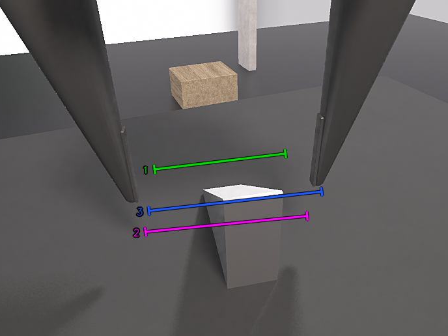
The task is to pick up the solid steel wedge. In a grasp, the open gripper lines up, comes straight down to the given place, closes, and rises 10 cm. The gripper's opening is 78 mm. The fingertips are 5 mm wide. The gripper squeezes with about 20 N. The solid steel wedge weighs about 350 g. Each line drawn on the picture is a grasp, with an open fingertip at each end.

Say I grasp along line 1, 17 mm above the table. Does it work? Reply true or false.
false
